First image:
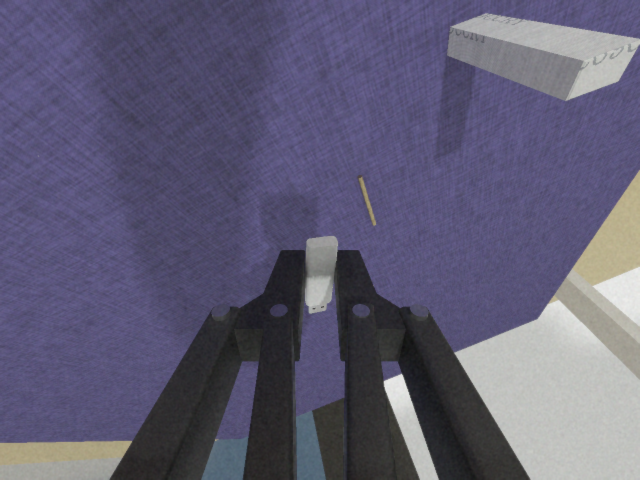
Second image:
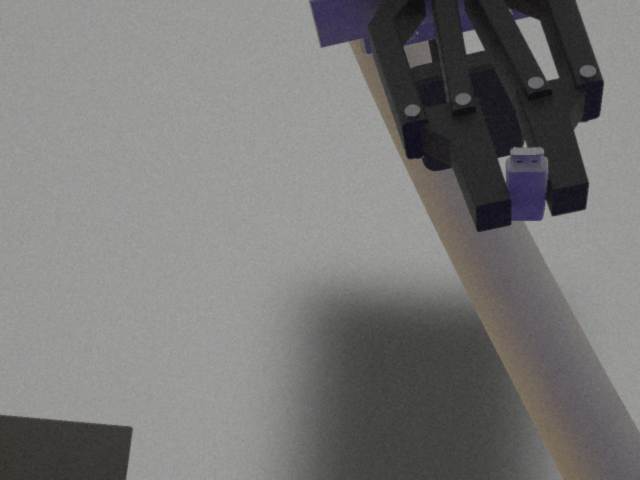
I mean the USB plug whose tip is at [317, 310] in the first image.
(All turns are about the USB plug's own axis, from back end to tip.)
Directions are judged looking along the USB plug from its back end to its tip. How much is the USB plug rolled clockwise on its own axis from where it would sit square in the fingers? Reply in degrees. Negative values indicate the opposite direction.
-15
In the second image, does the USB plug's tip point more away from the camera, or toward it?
toward
